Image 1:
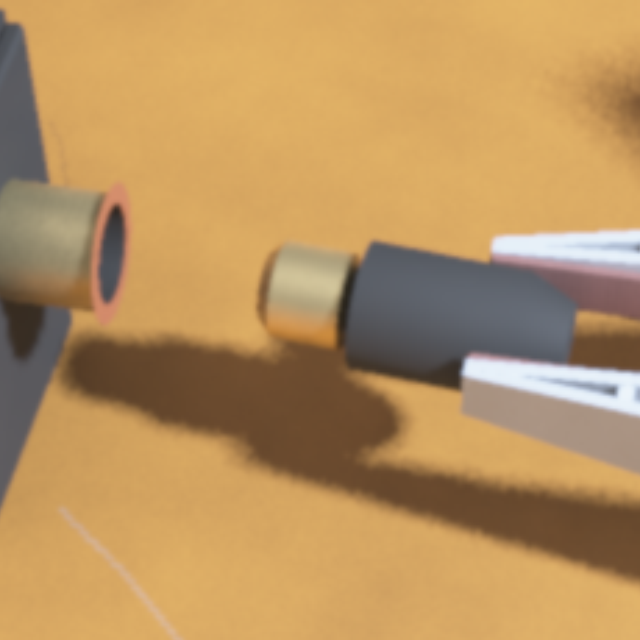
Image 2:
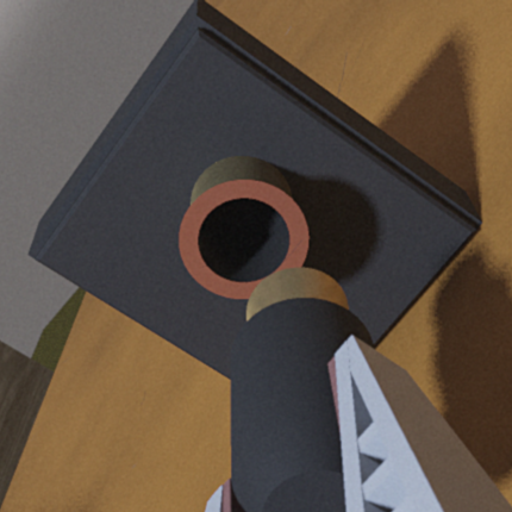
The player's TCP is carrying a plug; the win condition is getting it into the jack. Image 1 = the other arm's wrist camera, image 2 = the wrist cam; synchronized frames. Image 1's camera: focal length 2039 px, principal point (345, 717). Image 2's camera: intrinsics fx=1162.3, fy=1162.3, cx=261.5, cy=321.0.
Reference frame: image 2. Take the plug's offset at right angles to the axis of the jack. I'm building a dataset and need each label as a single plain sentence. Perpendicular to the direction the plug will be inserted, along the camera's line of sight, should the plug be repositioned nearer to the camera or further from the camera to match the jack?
It should be repositioned nearer to the camera.

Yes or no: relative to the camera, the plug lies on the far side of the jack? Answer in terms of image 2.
Yes

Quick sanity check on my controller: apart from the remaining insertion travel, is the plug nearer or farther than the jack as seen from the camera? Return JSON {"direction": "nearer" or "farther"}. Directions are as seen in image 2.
{"direction": "farther"}

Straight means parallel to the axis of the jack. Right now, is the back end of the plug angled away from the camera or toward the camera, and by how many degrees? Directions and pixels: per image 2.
Away from the camera, 3 degrees

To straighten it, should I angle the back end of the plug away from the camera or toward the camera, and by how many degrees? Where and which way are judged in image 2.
Toward the camera, 3 degrees

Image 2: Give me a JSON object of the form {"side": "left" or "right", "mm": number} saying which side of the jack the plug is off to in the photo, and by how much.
{"side": "right", "mm": 7}
